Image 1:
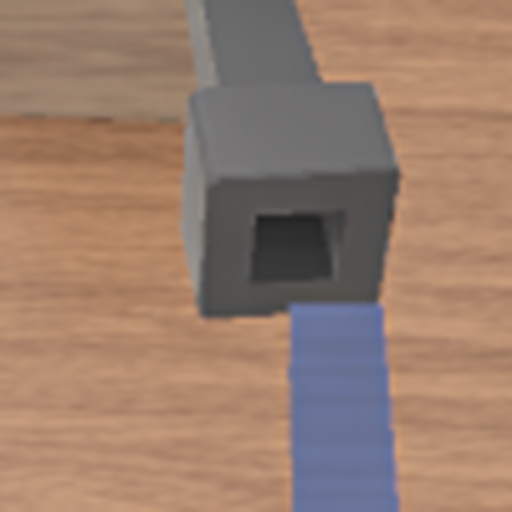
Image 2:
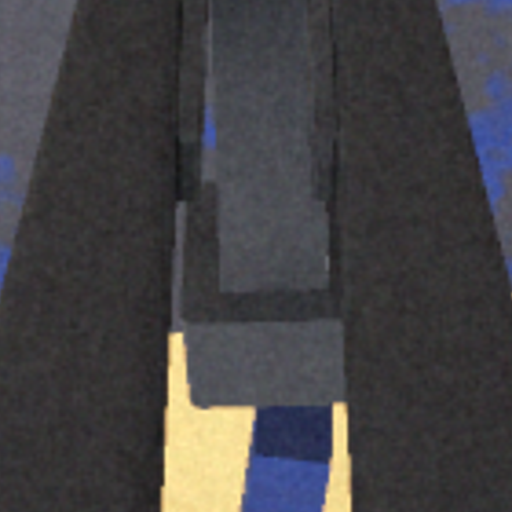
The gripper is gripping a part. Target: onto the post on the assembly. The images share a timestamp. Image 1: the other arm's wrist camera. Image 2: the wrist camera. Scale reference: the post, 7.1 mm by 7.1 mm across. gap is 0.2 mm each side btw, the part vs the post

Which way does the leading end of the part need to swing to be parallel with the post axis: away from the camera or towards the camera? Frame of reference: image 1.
towards
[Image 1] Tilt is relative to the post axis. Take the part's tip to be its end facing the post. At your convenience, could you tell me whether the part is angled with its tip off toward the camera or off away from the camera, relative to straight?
Away
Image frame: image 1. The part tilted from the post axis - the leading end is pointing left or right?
right
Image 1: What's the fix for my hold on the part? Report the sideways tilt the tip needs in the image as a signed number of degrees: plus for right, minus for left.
-8°
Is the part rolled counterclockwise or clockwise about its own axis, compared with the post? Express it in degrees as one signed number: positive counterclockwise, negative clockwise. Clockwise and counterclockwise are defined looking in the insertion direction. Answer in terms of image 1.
3
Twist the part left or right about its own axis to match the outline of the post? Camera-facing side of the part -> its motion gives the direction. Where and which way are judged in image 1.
left
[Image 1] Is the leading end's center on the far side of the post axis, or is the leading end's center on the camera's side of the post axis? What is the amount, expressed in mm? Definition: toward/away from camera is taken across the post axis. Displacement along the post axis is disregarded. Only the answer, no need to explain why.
0.1 mm to the far side
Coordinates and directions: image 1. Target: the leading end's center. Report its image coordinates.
(297, 248)
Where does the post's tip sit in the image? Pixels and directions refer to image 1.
(334, 338)
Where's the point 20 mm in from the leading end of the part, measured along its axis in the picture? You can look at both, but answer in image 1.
(257, 91)
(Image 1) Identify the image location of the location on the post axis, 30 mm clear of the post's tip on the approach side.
(321, 106)
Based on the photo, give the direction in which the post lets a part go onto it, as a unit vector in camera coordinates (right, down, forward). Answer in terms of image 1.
[0.00, 0.78, -0.62]
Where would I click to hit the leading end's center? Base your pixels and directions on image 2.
(279, 333)
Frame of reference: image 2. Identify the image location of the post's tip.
(294, 427)
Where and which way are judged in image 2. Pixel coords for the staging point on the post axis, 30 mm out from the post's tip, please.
(334, 180)
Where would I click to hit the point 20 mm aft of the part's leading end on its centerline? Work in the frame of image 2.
(270, 170)
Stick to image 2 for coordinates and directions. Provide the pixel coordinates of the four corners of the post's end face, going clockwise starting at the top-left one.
(257, 391), (333, 400), (331, 464), (253, 455)
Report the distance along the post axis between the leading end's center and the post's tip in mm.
11.3 mm
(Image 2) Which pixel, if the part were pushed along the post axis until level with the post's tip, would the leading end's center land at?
(265, 421)
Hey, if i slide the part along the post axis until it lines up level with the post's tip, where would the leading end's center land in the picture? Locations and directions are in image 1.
(300, 341)
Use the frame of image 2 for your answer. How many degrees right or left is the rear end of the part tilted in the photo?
8° left.
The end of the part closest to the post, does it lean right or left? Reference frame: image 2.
It leans right.
